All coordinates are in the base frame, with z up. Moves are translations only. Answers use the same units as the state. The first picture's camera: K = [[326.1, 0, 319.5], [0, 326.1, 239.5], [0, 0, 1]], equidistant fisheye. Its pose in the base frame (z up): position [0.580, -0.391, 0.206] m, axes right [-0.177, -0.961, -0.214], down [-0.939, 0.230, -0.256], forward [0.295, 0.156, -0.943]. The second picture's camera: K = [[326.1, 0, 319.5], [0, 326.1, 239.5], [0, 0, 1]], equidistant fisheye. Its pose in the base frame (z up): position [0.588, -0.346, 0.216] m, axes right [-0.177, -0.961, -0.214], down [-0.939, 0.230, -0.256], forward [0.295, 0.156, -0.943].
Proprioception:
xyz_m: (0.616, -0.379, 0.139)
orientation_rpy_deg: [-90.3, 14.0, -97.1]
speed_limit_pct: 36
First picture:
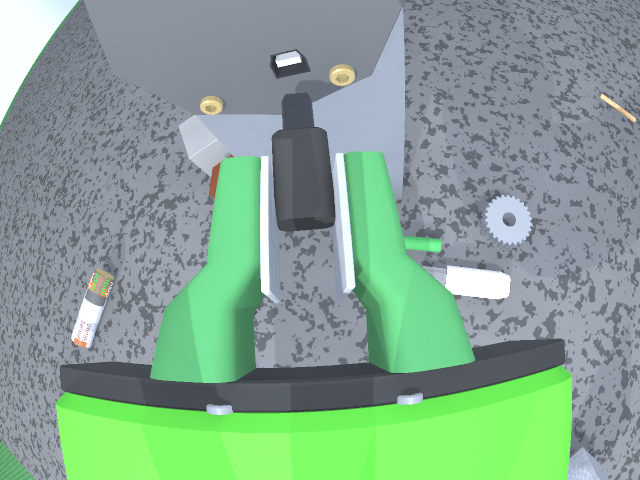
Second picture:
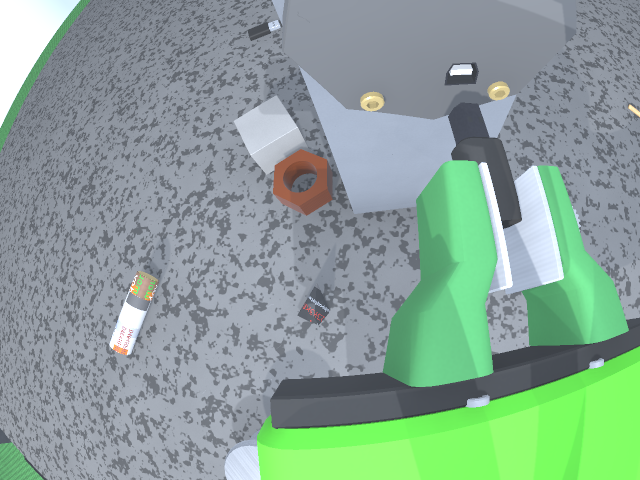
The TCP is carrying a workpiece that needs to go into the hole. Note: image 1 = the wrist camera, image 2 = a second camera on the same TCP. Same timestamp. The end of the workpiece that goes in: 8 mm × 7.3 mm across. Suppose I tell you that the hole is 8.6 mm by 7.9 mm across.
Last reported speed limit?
36%
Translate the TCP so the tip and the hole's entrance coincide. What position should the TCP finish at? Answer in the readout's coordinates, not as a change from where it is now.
(0.623, -0.380, 0.147)
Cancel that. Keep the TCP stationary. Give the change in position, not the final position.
(0.000, 0.000, 0.000)
